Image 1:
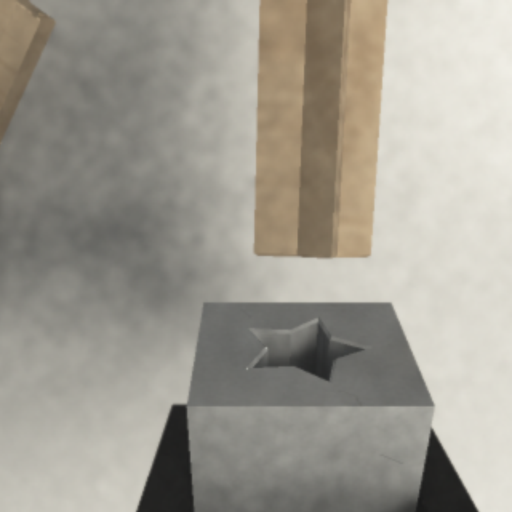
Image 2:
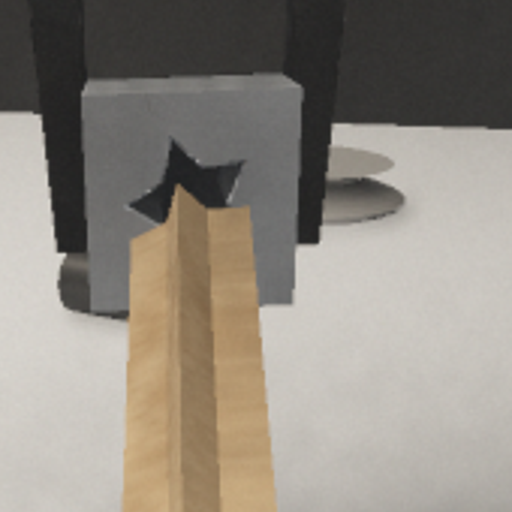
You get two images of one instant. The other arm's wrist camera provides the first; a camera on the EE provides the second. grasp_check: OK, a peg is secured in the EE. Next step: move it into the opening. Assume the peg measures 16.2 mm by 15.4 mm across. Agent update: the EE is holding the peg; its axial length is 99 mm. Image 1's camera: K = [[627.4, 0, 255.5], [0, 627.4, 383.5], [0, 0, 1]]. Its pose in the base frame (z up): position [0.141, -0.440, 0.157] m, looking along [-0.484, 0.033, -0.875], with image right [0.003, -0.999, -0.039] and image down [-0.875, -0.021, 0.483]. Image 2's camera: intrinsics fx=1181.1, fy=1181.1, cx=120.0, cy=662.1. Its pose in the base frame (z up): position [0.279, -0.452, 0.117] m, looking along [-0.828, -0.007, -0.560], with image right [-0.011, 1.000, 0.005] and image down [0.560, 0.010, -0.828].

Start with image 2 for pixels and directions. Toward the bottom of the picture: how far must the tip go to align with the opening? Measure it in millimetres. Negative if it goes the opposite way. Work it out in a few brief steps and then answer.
Tip at (194, 239), opening at (191, 204)
Gap along the axis ≈ 12.5 mm
Pushed straight in, it lands at (191, 222)
Its miss has a component of 17.9 px toward the bottom of the picture
Scale that way ≈ 7.4 px/mm
Offset = 17.9 / 7.4 = 2.4 mm
Answer: -2.4
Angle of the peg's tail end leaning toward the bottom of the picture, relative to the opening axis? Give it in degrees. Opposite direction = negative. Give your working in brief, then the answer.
Tip at (194, 239)
50 mm back along its center line: (202, 488)
If it were straight, that would be at (217, 339)
The difference has a component of 157.7 px toward the bottom of the picture
At about 9.49 px/mm, that's 157.7 / 9.49 = 16.6 mm
Its tail end leans asin(16.6 / 50) = 19° that way, so its tip points toward the top of the picture
Answer: 19
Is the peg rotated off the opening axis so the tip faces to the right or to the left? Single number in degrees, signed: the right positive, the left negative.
1
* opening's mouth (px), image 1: (303, 347)
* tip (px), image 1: (306, 256)
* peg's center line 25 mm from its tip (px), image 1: (315, 50)
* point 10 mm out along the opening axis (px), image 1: (306, 281)
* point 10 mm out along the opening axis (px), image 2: (194, 217)
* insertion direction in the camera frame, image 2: [0.01, -0.50, 0.86]
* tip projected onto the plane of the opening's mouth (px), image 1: (302, 338)
